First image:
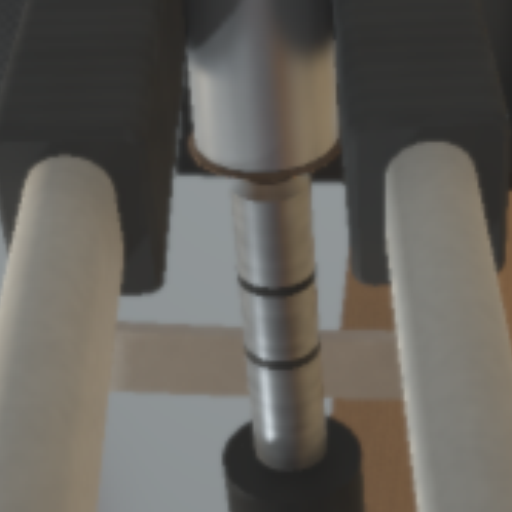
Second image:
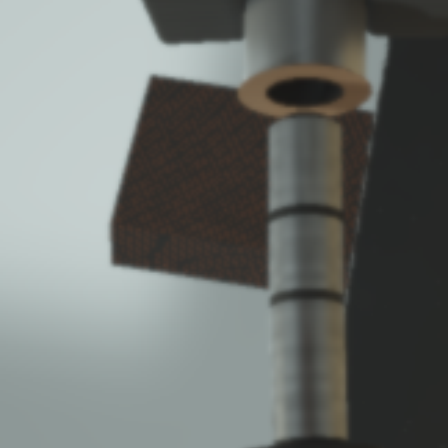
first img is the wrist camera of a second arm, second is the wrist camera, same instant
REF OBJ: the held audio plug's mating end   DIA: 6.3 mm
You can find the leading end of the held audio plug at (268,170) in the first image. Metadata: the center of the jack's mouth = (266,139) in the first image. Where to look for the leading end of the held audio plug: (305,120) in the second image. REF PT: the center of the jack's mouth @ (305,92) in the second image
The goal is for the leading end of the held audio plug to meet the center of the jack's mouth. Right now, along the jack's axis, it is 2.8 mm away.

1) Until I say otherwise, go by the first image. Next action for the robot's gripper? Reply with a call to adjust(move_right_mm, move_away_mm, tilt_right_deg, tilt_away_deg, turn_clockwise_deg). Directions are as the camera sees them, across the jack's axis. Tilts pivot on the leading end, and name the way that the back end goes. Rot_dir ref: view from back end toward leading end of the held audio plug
adjust(0.0, 0.0, 0, 0, 0)
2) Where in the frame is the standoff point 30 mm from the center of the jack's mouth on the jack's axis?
(289,431)
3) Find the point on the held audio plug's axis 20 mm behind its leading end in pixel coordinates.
(284,369)
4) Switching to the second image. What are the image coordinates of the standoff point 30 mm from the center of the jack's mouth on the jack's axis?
(309,420)
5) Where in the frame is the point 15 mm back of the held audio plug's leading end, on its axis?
(306,280)
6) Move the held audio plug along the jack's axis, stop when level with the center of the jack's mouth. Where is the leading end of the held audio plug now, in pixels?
(305,92)
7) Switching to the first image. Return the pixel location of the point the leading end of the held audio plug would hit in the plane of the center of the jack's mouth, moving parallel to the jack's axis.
(266,139)
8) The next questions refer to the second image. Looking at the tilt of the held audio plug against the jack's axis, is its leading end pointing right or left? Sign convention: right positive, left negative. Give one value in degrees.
0.0
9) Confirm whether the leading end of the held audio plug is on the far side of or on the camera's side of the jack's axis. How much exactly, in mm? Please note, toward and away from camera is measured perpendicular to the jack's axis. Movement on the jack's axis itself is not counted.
0.0 mm
